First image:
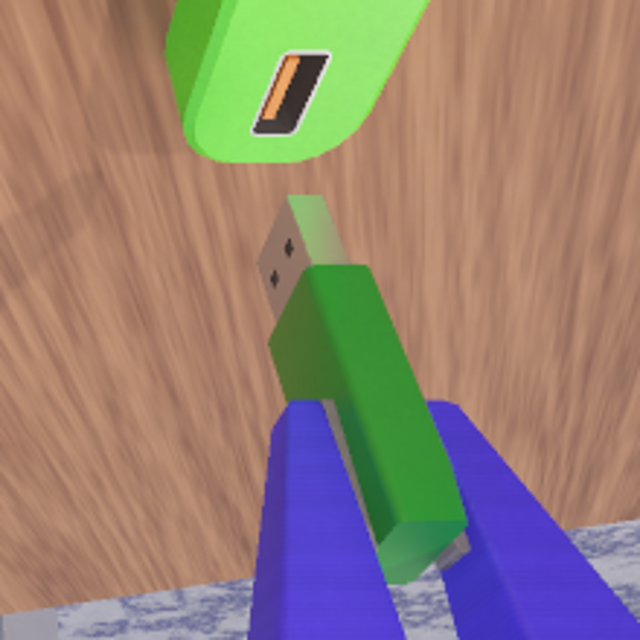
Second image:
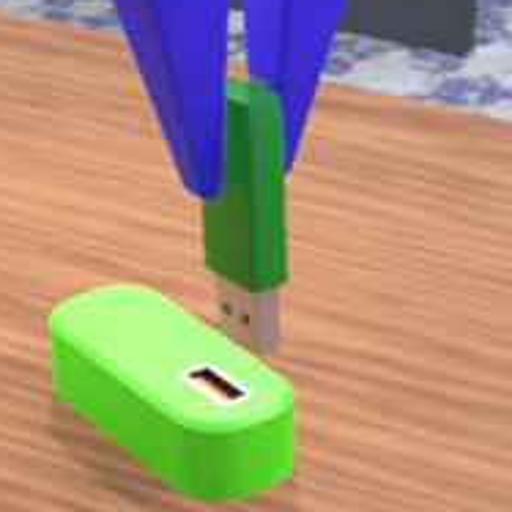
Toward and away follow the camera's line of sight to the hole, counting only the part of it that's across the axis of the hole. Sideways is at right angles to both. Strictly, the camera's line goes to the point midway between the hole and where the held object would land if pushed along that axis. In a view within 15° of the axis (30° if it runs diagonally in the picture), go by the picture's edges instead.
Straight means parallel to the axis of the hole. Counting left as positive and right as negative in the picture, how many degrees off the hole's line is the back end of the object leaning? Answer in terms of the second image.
1.5°

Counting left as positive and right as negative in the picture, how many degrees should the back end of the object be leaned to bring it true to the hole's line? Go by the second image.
-1.5°

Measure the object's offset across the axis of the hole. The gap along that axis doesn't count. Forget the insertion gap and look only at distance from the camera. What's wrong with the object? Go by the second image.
Too close to the camera.

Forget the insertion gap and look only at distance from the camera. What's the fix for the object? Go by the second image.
Move it away from the camera.

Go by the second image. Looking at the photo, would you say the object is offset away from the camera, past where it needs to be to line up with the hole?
No

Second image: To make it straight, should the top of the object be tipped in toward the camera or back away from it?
It should be tipped 3.3 degrees in toward the camera.

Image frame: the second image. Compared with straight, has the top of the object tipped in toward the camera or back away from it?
It has tipped 3.3 degrees back away from the camera.

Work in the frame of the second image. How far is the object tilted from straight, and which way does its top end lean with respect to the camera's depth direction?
3.3 degrees, top end away from the camera

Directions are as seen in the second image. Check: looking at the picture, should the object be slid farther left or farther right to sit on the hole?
Farther left

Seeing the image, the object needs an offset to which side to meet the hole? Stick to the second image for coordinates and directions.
The left

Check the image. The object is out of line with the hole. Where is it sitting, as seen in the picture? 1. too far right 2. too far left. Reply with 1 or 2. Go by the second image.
1
